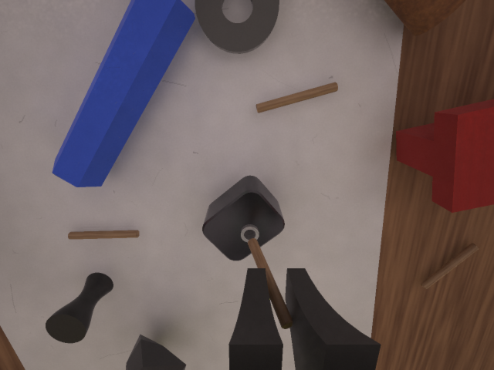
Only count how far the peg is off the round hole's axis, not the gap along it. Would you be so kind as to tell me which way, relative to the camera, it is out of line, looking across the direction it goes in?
Toward the camera

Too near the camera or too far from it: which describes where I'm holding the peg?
Too near the camera.

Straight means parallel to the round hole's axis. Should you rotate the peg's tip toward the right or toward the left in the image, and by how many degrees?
Toward the right, 15°

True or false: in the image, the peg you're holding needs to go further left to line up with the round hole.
True

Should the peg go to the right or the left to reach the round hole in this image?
The left

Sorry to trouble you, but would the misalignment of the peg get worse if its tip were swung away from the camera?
No

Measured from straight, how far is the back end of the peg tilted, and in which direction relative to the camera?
14°, away from the camera
